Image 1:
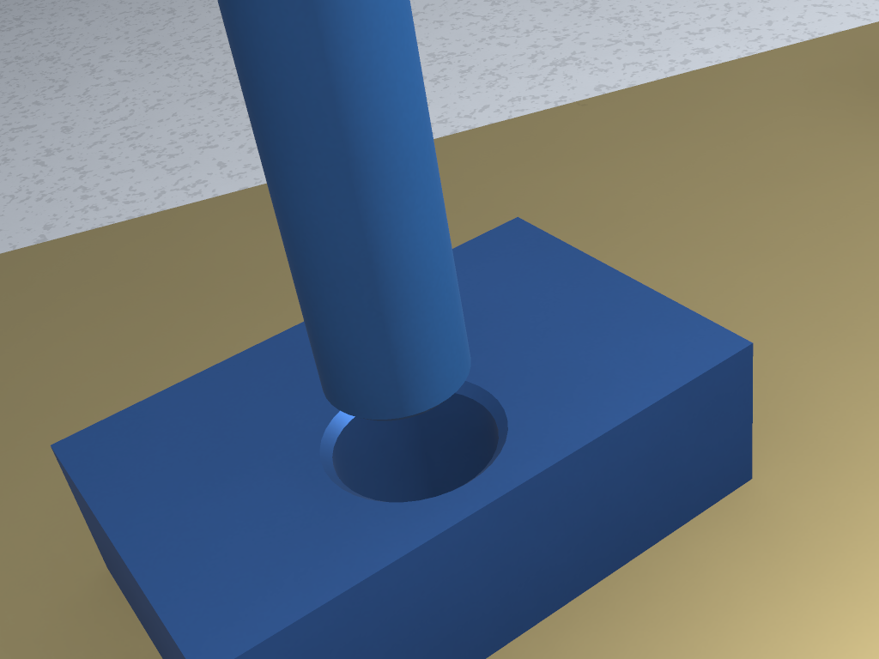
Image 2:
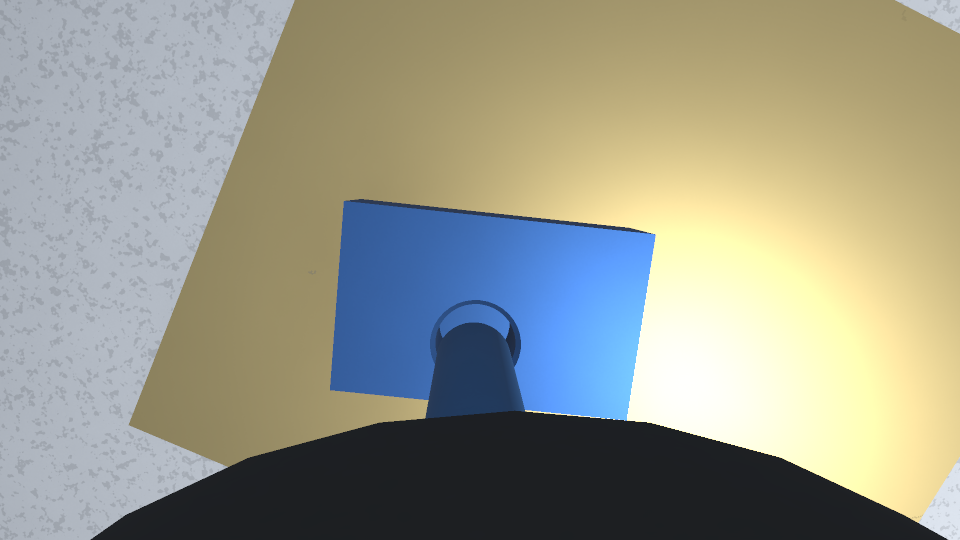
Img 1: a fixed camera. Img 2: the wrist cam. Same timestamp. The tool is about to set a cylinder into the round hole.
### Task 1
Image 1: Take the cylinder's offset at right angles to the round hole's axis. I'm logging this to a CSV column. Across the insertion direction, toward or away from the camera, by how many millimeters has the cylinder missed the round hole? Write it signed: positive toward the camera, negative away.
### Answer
1
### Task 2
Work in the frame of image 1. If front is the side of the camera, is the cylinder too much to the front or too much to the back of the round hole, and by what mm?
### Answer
Too much to the front, 1 mm.
